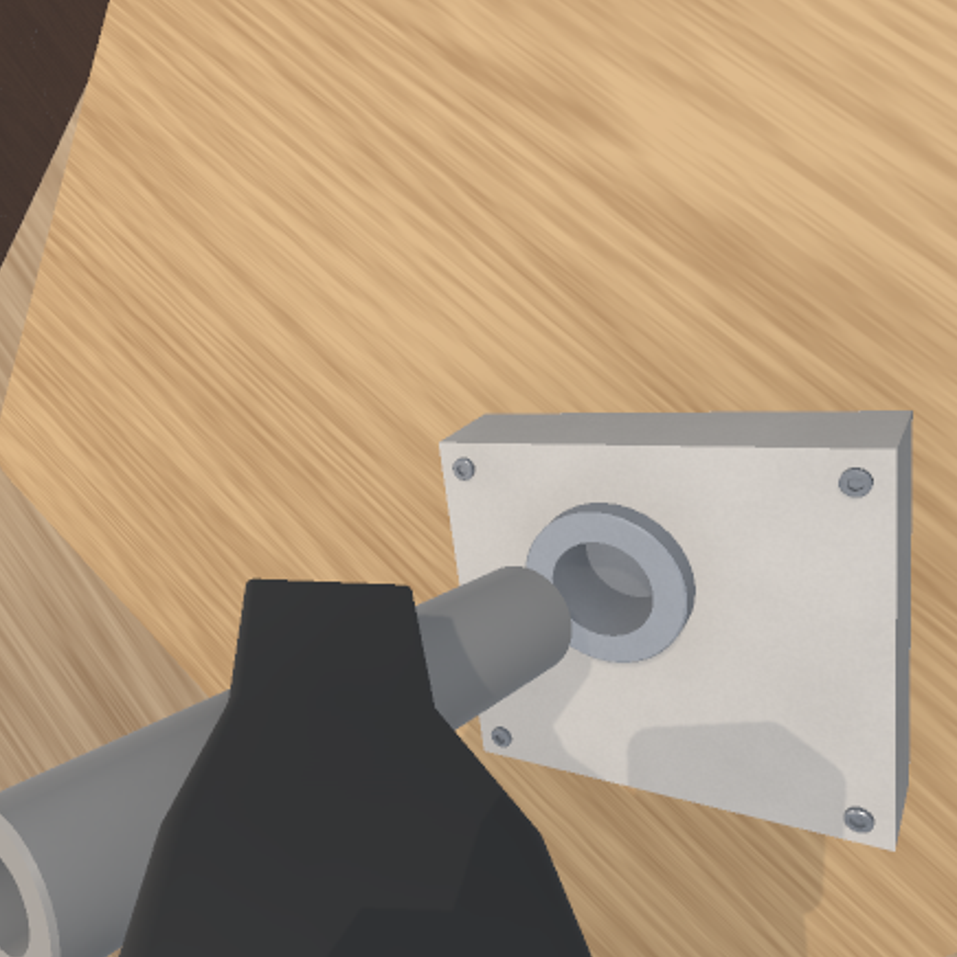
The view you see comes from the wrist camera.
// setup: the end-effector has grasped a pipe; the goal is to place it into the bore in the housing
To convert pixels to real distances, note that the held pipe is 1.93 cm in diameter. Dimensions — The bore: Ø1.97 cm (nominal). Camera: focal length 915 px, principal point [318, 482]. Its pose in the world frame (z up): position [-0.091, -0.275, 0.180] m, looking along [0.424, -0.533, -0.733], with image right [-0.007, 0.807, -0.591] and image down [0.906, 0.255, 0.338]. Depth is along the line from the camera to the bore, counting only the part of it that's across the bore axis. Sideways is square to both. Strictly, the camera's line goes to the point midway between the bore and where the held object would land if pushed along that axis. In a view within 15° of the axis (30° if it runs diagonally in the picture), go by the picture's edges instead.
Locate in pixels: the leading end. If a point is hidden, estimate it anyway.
[521, 619]
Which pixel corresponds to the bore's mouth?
[601, 589]
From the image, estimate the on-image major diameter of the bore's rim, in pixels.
108
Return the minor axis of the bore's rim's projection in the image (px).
85
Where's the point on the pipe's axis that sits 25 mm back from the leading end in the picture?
[440, 663]
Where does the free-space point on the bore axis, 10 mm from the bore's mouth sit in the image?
[581, 612]
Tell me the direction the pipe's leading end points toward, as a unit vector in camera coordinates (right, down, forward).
[0.67, -0.17, 0.73]
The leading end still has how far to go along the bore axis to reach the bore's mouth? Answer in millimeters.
23 mm
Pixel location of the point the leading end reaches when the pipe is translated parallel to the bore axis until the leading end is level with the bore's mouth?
[571, 567]
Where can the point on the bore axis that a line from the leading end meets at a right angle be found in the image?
[553, 644]
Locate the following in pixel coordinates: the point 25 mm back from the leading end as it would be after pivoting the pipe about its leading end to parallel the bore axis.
[452, 690]
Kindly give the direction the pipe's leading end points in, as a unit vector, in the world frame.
[0.15, 0.11, -0.98]
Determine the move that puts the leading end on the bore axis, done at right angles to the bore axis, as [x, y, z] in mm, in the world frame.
[2.7, 6.4, 0.0]
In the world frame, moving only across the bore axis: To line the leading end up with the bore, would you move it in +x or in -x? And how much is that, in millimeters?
3 mm +x
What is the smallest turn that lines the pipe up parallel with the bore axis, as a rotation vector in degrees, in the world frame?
[-6, 9, 0]
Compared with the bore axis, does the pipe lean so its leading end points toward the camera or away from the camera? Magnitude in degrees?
5.0 degrees away
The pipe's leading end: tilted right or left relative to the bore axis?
right
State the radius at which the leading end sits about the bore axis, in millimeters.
7
